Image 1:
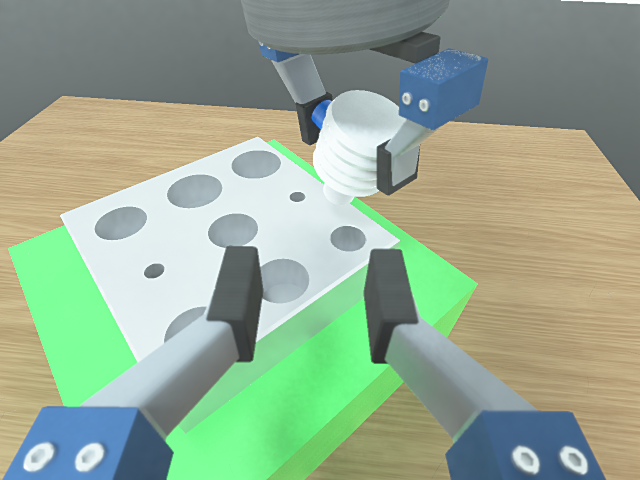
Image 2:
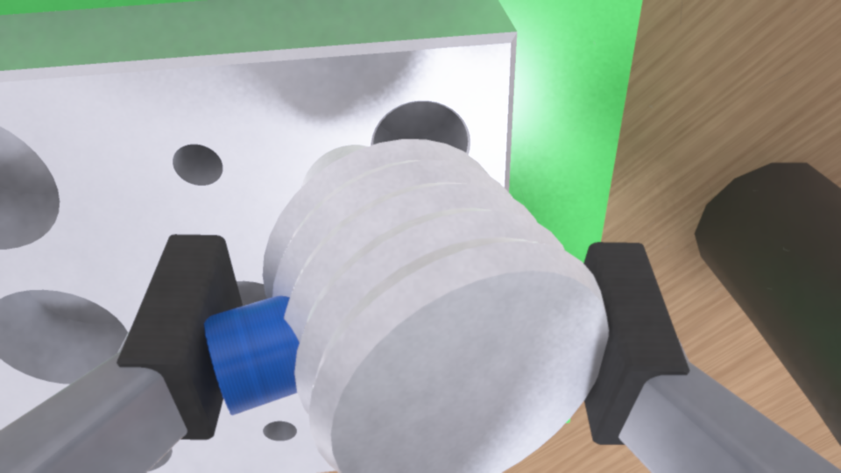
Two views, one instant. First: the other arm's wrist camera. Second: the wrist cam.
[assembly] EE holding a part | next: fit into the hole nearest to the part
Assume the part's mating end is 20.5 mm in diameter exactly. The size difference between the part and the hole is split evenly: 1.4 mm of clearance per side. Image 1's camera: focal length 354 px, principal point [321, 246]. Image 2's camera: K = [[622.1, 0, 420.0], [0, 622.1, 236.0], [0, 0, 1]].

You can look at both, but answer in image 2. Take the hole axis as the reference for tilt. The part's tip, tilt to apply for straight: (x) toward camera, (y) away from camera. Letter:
x
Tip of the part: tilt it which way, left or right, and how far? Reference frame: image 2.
18° to the right
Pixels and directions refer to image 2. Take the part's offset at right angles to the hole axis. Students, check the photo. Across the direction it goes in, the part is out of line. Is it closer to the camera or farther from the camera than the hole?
Closer
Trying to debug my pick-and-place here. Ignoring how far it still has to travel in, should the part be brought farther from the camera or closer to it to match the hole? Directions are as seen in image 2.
Farther
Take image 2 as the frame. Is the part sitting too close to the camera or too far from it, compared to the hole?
Too close
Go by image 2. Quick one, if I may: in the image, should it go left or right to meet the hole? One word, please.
right
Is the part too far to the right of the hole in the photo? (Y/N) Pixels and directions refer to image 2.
N
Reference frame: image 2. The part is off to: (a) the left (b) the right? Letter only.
a
